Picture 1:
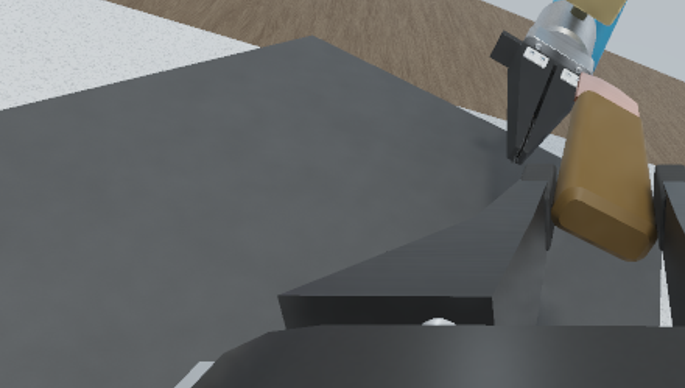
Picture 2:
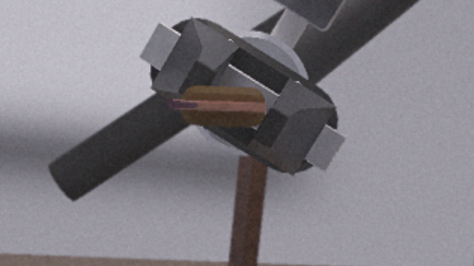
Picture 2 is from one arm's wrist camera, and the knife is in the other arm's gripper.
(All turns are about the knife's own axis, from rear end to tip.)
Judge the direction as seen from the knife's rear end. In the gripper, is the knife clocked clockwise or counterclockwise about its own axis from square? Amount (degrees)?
29.6° clockwise

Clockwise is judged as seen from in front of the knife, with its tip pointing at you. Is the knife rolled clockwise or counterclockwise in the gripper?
Counterclockwise
